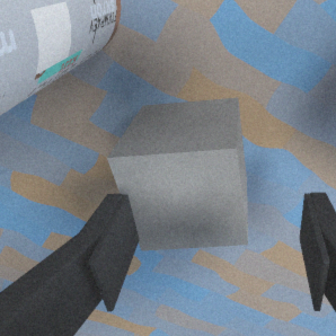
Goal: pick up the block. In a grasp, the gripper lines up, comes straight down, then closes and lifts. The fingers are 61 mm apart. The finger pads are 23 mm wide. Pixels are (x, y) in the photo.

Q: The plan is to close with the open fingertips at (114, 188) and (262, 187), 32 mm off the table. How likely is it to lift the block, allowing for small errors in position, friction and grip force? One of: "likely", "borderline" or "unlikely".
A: likely
